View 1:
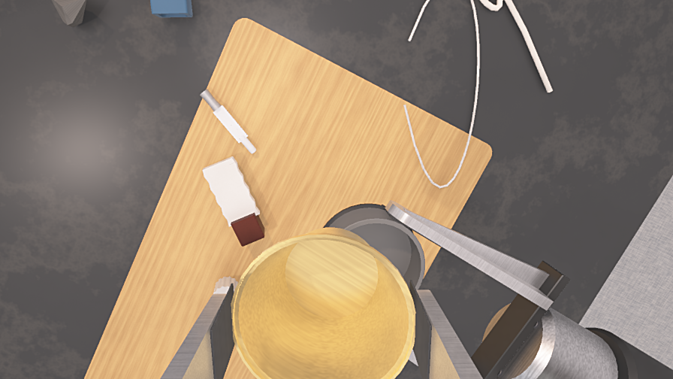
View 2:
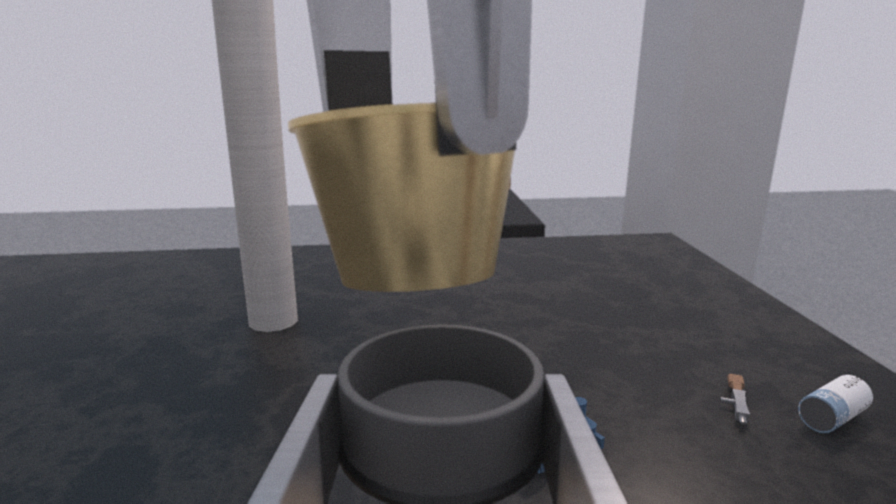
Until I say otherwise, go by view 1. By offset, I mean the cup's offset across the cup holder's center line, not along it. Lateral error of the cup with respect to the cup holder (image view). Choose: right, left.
Left

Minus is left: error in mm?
-19.8 mm

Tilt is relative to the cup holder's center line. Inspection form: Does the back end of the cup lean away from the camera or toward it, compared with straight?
The back end leans 5.5° toward the camera.

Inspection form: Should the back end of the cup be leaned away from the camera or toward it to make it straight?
The back end should be leaned 5.5° away from the camera.

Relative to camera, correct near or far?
Far

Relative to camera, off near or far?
Near

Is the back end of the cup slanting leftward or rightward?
It slants leftward.
